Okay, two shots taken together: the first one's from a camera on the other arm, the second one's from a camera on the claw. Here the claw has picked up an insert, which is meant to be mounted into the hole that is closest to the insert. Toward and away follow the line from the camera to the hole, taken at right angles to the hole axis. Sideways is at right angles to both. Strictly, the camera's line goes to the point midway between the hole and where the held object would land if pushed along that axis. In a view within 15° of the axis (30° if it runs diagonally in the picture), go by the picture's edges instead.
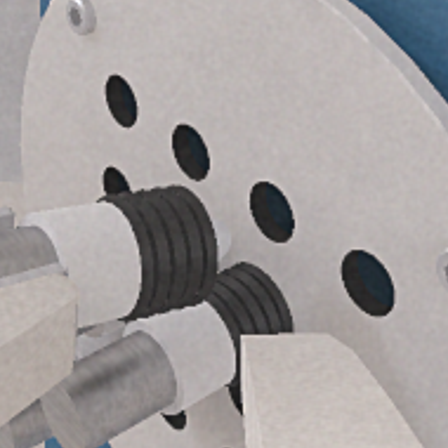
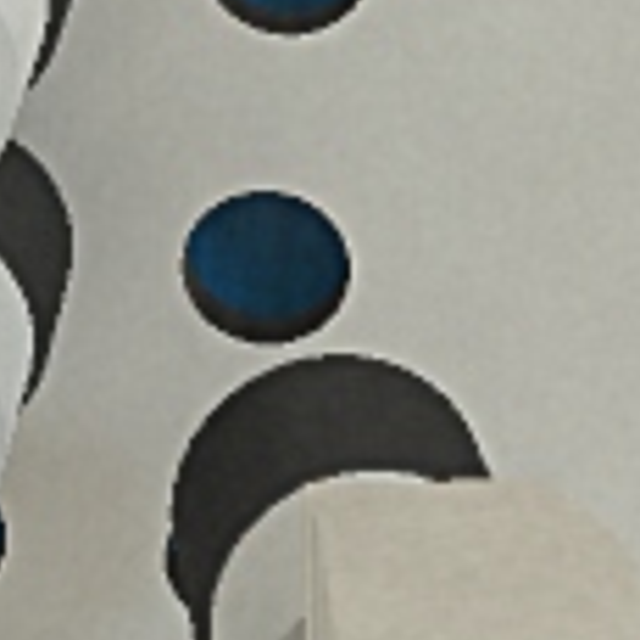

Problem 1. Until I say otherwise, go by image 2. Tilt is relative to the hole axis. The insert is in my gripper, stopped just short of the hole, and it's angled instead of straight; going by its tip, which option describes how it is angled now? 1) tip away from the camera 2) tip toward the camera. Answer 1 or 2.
1
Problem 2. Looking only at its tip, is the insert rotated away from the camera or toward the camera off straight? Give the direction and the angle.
Away from the camera, 6°
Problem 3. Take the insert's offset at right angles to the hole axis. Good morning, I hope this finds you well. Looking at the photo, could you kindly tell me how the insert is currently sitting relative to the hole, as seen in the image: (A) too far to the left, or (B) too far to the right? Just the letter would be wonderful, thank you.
B
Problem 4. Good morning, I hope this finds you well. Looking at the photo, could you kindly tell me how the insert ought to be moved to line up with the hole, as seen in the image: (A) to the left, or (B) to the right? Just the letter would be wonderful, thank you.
A
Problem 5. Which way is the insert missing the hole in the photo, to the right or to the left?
It's missing it to the right.
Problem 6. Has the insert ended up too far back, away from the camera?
Yes
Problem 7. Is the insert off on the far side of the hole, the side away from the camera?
Yes
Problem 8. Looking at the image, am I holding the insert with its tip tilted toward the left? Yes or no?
Yes
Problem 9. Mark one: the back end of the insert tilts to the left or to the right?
right
